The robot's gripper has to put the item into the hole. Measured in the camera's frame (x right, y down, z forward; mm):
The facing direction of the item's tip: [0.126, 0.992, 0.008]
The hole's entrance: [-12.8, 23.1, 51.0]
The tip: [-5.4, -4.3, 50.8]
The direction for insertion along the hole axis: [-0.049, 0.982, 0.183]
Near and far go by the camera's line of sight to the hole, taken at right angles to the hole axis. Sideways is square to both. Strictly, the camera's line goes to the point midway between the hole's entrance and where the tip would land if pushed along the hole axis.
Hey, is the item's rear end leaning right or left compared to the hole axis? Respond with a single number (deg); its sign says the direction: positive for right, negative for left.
-8
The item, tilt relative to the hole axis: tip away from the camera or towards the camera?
towards
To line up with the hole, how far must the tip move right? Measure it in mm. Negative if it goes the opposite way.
-6.8
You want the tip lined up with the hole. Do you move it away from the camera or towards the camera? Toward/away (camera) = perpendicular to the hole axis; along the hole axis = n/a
towards
